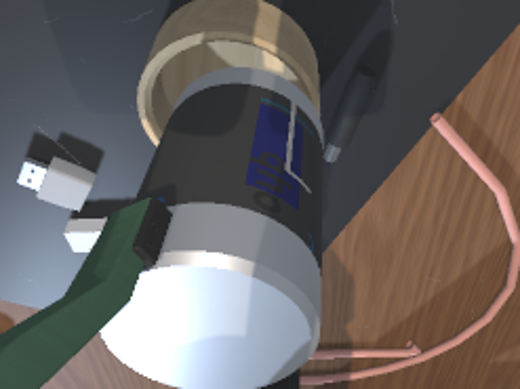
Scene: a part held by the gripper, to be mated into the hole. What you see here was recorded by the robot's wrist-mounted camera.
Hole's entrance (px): (230, 115)
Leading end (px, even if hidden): (248, 133)
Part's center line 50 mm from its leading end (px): (227, 235)
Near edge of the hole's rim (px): (238, 45)
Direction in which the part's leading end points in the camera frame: [0.00, -0.65, 0.76]
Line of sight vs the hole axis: 36.3°
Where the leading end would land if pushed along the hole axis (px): (249, 123)

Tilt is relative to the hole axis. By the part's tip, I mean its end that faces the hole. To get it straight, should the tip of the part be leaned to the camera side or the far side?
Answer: Lean it 3.9° to the camera side.

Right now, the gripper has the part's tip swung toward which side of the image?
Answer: Right

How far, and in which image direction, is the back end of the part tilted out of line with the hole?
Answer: 3.3° to the left
